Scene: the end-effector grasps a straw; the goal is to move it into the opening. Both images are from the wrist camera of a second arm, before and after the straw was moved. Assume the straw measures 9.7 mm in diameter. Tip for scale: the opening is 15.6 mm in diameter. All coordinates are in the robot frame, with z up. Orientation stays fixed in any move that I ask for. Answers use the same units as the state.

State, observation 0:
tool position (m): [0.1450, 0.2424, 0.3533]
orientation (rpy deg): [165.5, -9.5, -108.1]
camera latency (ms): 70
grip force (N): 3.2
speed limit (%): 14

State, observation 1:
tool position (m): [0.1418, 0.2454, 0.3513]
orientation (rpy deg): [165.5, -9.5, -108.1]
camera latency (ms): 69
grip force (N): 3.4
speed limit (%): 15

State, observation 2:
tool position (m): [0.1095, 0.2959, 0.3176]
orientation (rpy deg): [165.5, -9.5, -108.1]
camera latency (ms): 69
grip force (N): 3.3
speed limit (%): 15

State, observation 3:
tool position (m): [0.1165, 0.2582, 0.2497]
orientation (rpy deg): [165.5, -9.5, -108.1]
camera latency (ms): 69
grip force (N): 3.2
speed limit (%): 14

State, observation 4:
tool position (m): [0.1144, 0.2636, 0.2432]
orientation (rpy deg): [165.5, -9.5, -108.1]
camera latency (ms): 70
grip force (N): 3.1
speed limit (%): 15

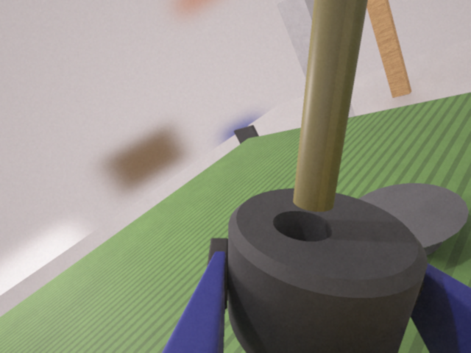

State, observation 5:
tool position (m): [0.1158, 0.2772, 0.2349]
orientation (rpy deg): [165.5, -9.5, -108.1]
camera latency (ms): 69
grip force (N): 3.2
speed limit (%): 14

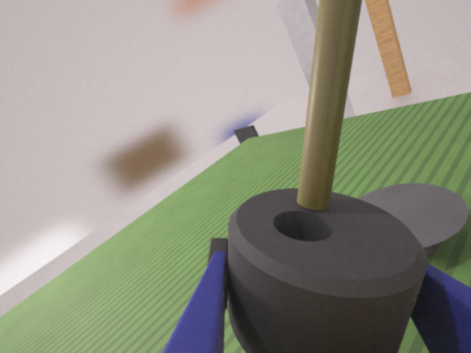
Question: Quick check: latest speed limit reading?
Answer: 14%

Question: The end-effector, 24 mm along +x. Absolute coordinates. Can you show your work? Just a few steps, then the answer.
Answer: Now at [0.1158, 0.2772, 0.2349]
Move by [0.0240, 0.0000, 0.0000]
x: 0.1158 + 0.0240 = 0.1398
y: 0.2772 + 0.0000 = 0.2772
z: 0.2349 + 0.0000 = 0.2349
Final answer: [0.1398, 0.2772, 0.2349]

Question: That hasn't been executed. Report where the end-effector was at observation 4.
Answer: [0.1144, 0.2636, 0.2432]

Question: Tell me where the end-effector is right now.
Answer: [0.1158, 0.2772, 0.2349]
